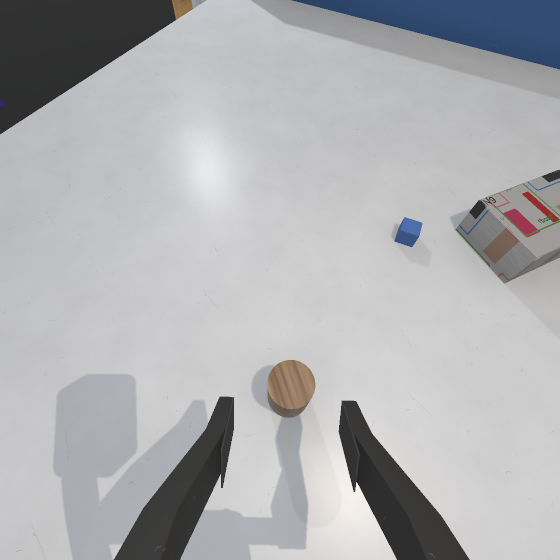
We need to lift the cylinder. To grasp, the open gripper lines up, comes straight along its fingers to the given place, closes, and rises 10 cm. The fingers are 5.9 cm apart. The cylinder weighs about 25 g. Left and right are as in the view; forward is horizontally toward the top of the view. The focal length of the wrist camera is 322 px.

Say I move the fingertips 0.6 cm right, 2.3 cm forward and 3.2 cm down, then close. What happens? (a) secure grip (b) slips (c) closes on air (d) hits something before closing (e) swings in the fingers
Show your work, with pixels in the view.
Open fingertips: (249, 382) and (336, 385)
Their height above the table: 5.7 cm
Way in: clear.
Between the pads: nothing. They close 0.7 cm short of it.
Answer: c
